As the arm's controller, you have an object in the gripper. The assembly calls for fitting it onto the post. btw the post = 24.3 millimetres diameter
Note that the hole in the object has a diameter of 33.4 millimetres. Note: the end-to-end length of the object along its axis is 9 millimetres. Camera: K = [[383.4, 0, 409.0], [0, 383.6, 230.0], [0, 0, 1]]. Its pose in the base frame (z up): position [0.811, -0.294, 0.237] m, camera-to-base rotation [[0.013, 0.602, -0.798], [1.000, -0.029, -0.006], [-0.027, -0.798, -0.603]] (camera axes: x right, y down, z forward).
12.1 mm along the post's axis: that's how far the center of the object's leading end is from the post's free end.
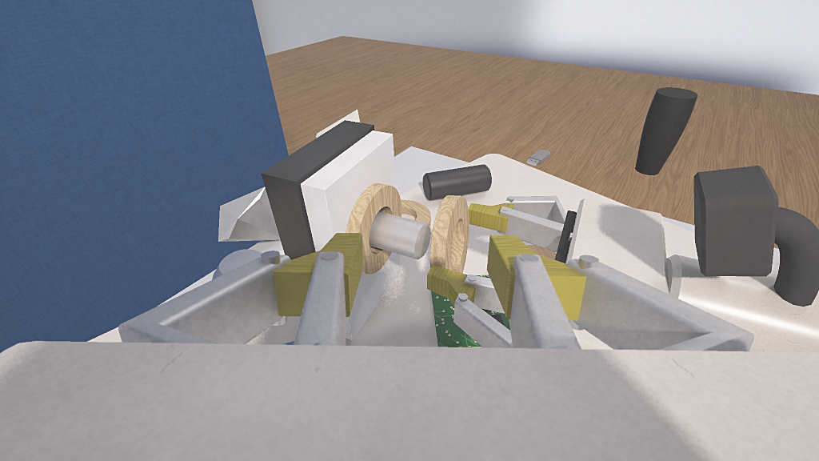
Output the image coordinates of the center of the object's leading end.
(444, 242)
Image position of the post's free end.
(424, 242)
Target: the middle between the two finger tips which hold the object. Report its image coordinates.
(451, 241)
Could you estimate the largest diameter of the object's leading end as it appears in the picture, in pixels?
95 px
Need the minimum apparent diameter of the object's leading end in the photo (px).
25 px
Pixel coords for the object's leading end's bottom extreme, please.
(438, 290)
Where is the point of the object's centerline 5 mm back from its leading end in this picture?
(452, 243)
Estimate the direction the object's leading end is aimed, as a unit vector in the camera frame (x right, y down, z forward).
[-0.93, -0.10, 0.35]
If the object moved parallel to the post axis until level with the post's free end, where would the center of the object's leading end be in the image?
(427, 238)
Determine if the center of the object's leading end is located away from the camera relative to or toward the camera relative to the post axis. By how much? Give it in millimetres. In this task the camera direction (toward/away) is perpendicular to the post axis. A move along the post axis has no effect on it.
Away, 4.0 mm
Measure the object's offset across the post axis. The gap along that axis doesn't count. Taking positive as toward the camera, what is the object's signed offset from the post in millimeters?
-4.0 mm
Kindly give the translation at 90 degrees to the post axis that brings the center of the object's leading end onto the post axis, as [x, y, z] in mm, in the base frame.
[4.5, -2.2, 0.4]
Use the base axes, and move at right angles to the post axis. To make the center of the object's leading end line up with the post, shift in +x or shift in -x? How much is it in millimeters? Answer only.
+x, 4.5 mm
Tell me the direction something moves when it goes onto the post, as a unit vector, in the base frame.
[-0.44, -0.90, 0.00]
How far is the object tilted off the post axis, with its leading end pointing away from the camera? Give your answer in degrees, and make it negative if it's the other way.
0
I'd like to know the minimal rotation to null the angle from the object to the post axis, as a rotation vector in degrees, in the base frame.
[-5, 3, -6]
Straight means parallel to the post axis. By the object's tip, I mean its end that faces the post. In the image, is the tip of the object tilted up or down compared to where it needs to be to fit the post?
down
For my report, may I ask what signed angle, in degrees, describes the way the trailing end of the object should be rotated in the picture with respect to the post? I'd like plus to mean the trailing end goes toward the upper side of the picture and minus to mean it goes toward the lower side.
-8°
